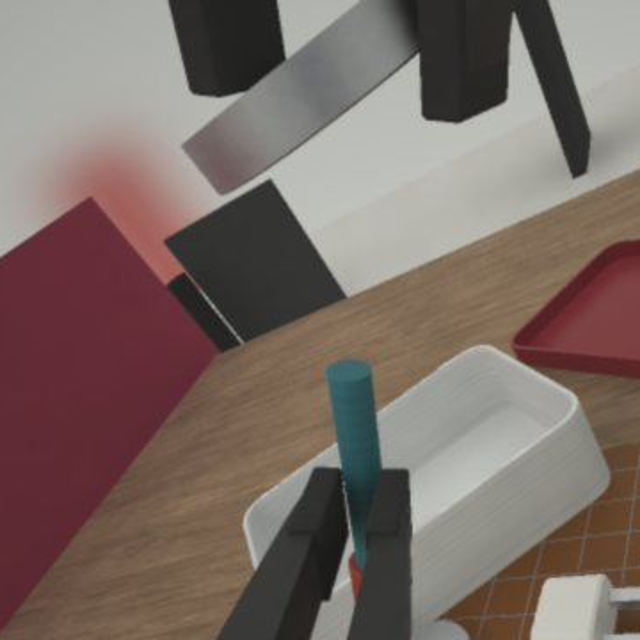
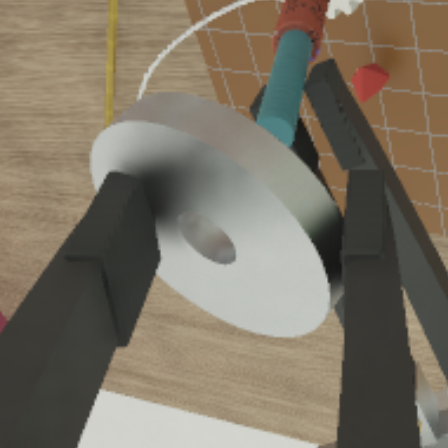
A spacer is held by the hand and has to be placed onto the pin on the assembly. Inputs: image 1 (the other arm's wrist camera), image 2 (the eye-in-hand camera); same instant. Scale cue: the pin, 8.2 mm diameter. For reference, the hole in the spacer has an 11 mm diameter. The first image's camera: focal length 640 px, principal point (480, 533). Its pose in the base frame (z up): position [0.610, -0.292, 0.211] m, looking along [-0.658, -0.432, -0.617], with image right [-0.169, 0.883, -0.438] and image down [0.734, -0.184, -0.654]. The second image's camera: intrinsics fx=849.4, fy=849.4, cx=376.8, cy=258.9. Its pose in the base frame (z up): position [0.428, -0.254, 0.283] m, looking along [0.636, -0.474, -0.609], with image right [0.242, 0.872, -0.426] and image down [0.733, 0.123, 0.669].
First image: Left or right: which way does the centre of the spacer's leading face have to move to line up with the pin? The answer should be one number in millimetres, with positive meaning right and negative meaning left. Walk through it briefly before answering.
Leading end at (336, 103), pin at (348, 370)
Gap along the axis ≈ 39.8 mm
Pushed straight on, it lands at (364, 351)
Its miss has a component of 18.0 px right
Scale that way ≈ 5.43 px/mm
Offset = 18.0 / 5.43 = 3.3 mm
Answer: -3.3
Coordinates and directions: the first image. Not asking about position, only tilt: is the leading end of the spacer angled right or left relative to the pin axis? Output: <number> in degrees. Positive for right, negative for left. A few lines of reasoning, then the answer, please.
Leading end at (336, 103)
10 mm back along its center line: (291, 29)
If it were straight, that would be at (326, 17)
The difference has a component of 37.3 px left
At about 7.37 px/mm, that's 37.3 / 7.37 = 5.1 mm
Its tail end leans asin(5.1 / 10) = 31° that way, so its leading end points right
Answer: 31
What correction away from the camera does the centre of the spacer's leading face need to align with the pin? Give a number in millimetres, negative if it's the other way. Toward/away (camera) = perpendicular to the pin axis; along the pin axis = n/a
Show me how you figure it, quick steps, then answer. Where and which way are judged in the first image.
The first image: leading end at (336, 103), pin at (348, 370)
The second image: leading end at (234, 207), pin at (273, 135)
Let g be the gap along the axis, d the offset away from the first image's camera, and s the offset to the right in the first image
s ≈ 3.3 mm
In the first image it looks 38.3 mm out along the axis: 0.88 g + 0.47 d - 0.01 s = 38.3
In the second image it looks 12.8 mm out along the axis: 0.47 g - 0.55 d - 0.69 s = 12.8
Solving: g = 40.0 mm, d = 6.7 mm
Answer: -6.7
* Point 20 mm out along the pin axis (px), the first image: (333, 257)
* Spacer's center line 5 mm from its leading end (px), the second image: (216, 228)
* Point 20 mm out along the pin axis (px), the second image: (261, 185)
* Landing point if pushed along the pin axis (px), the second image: (264, 101)
